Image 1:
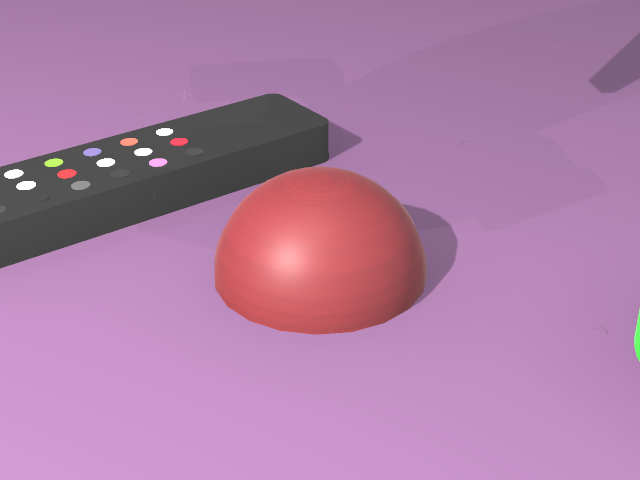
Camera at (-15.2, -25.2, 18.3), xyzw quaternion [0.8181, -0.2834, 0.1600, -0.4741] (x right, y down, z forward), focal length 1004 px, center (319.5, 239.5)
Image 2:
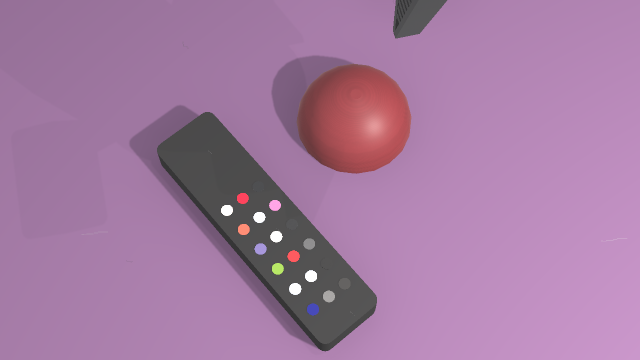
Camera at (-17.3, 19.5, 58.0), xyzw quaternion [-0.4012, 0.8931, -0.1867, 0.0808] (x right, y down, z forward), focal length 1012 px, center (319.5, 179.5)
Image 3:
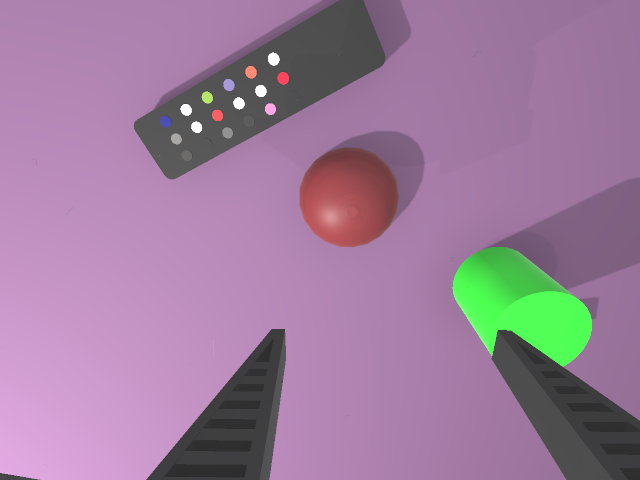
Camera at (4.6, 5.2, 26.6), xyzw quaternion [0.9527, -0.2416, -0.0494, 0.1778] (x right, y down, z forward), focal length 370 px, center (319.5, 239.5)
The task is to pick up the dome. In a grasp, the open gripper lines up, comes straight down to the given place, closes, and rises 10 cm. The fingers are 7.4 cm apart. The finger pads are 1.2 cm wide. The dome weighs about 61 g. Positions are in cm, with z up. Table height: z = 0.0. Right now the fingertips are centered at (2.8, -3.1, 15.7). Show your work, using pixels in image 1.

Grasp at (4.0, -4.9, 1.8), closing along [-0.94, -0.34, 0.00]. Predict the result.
Open fingertips: (345, 308) and (454, 207)
Their height above the table: 1.8 cm
Way in: clear.
The fingers overlap it by 0.7 cm from their tips.
They only catch its edge, so the first finger pushes it aside.
Answer: A finger catches its edge, and pushes it aside.
